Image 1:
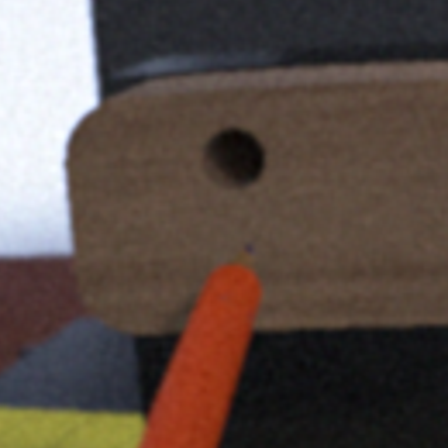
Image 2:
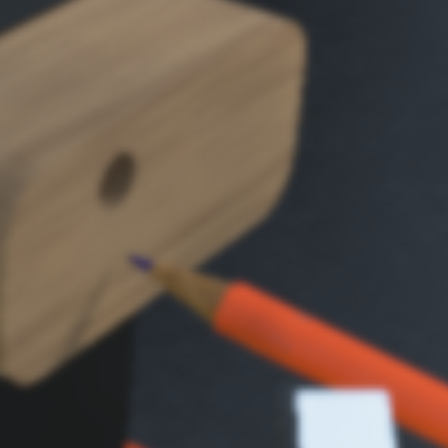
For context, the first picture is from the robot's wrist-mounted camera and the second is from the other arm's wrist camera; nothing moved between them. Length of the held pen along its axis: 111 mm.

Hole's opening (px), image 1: (234, 159)
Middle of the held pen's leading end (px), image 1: (249, 247)
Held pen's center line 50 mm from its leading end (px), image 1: (195, 396)
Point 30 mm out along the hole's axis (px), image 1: (190, 199)
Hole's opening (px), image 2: (117, 181)
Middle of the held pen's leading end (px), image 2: (129, 256)
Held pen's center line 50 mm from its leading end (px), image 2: (420, 403)
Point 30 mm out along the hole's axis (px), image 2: (290, 251)
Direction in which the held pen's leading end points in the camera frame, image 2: [-0.83, -0.42, 0.37]
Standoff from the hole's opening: 1.9 mm
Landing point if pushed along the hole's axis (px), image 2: (118, 252)
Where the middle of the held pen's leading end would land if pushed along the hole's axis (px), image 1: (251, 244)
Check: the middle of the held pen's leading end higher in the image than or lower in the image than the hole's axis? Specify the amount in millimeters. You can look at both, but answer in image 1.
Lower, 13.0 mm
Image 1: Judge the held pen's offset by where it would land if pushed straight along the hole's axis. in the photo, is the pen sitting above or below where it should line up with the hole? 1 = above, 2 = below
2
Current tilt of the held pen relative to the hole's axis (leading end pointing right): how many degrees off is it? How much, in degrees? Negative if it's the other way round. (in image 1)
-2.4
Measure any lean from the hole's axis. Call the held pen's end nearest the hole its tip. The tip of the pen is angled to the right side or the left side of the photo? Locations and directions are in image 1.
It is angled to the left side.
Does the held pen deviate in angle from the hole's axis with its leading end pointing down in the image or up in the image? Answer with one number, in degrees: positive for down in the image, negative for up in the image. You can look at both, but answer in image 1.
-5.8
